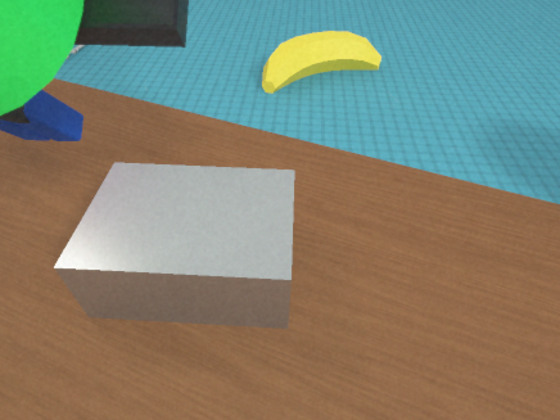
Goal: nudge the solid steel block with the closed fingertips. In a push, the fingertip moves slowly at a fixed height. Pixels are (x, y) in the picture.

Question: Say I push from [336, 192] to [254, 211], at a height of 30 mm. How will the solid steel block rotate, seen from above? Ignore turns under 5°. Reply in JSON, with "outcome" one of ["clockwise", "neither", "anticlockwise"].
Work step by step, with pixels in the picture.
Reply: In the picture, it goes mostly left.
The center of mass is at [196, 240]. Projected to the push's height, it's at [193, 227].
The push's line passes through the center of mass.
Pushing left, through the center of mass, slides it with almost no turn.
Answer: {"outcome": "neither"}
